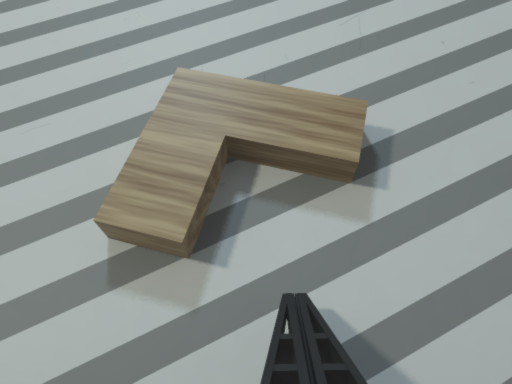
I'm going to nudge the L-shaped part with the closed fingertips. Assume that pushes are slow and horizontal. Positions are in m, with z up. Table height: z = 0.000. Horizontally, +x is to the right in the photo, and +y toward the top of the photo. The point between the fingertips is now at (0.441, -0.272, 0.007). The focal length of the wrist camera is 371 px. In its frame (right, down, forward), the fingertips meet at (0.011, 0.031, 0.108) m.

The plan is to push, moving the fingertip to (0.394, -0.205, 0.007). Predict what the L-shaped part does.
It slides, and turns clockwise by about 40° (seen from above).
